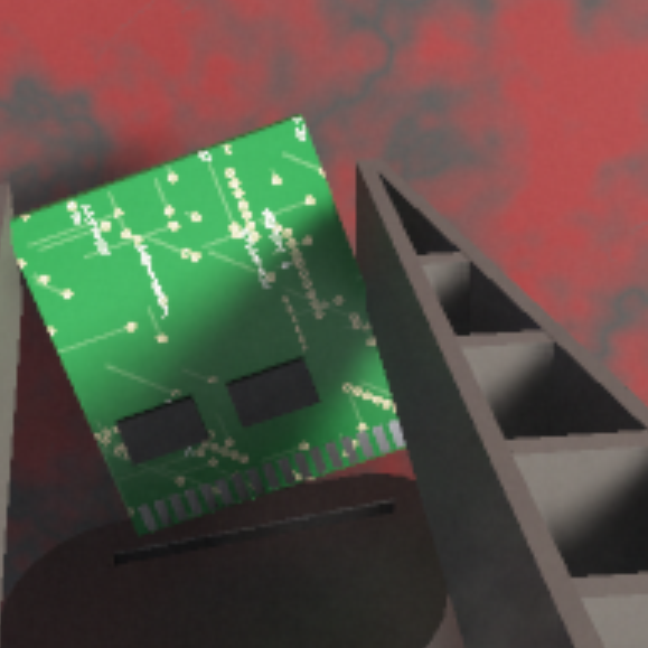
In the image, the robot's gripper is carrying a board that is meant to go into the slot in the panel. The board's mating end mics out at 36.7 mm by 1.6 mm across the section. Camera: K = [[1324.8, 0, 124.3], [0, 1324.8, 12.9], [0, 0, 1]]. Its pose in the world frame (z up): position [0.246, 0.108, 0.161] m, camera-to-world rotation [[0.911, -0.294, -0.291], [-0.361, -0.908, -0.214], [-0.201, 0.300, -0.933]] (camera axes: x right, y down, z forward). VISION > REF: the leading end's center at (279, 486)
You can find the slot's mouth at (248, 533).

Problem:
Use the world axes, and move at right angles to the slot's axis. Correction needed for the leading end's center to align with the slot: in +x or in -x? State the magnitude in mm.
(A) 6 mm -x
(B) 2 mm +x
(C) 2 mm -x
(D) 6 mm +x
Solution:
A

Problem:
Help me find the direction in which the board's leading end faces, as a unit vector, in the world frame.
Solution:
[0.00, -1.00, 0.00]

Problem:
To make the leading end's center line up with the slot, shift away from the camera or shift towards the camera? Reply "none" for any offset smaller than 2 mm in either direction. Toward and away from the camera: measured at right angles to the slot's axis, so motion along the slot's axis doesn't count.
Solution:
Away

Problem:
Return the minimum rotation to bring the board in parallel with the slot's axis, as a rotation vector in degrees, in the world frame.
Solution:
[0, 0, 0]

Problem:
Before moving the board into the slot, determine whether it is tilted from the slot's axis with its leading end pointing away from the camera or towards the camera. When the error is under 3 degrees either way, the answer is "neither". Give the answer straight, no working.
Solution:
neither

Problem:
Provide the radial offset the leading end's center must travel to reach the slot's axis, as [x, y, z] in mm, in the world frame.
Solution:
[-6.3, 0.0, -0.7]

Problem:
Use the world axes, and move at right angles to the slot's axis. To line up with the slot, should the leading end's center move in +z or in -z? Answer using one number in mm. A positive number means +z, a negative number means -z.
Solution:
-1

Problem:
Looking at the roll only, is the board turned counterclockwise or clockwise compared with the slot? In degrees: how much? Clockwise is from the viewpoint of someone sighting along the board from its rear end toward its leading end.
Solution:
12 degrees counterclockwise
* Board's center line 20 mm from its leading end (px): (222, 346)
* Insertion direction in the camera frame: [0.36, 0.91, 0.21]
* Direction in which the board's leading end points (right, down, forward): [0.36, 0.91, 0.21]
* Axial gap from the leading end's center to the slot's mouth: 6 mm
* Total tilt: 0 degrees
